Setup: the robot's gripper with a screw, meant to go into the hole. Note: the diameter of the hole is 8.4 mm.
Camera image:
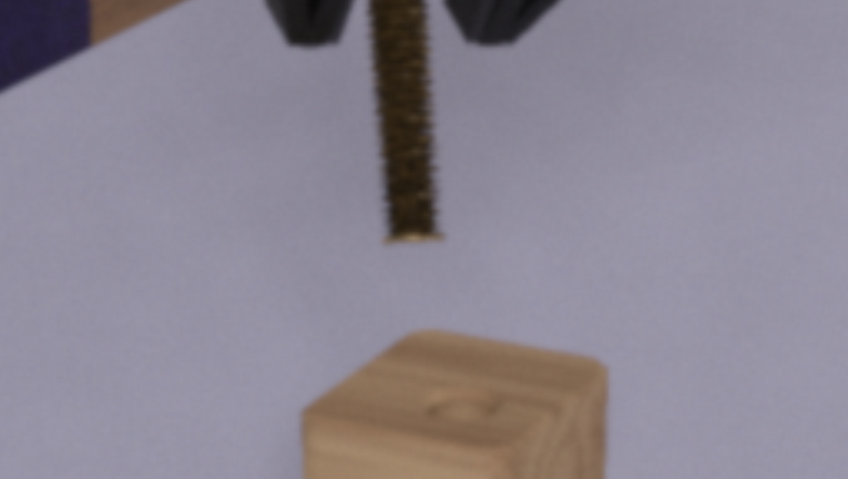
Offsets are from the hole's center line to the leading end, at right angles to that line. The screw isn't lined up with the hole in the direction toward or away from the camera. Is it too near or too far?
Too near

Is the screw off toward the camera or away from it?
toward

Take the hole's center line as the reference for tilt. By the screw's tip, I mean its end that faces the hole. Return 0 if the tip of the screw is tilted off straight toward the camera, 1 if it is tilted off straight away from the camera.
0

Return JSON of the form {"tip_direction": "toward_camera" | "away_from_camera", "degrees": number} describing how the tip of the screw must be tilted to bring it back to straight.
{"tip_direction": "away_from_camera", "degrees": 20}

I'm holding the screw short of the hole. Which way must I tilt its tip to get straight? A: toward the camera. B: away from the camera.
B

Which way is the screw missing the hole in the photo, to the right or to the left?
It's missing it to the left.

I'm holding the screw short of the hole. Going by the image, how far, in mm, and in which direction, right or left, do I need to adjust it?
5.8 mm, right

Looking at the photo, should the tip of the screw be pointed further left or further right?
It should be pointed further left.
